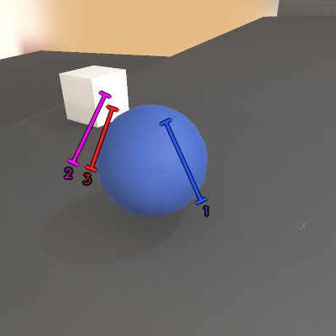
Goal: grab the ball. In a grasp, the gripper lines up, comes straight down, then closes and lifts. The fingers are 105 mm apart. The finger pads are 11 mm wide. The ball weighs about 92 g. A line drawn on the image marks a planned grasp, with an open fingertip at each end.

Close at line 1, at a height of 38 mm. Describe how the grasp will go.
It's held firmly, and lifts cleanly.
